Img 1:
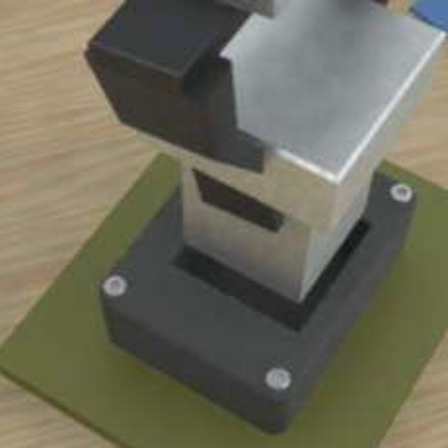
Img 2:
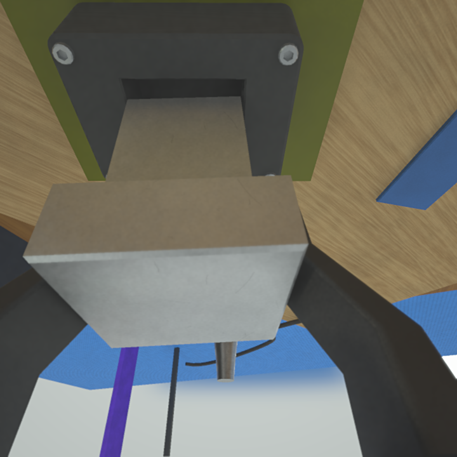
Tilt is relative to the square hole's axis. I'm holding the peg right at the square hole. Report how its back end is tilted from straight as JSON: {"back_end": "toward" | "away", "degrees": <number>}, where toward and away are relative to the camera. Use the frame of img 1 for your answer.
{"back_end": "away", "degrees": 3}
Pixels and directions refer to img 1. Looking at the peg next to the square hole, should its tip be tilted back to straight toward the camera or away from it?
Its tip should be tilted back away from the camera.
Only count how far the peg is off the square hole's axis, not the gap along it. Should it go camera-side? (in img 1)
Yes.
